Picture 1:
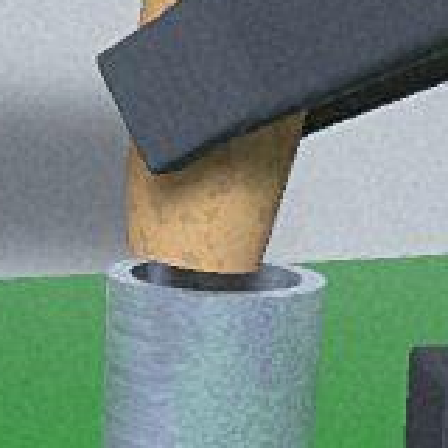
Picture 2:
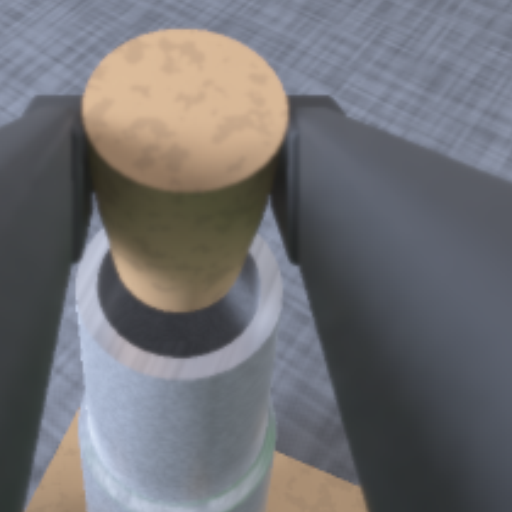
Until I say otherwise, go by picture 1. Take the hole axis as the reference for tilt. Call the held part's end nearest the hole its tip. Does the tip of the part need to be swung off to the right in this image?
Yes.

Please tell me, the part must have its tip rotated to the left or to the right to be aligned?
To the right.

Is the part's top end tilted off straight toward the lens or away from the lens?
Toward the lens, 2 degrees.

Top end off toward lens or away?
toward

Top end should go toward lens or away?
away

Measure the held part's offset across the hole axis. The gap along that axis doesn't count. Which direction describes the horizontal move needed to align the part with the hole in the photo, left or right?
Right

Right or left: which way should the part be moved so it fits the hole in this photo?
right

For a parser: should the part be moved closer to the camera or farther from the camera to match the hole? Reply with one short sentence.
It should be moved closer to the camera.
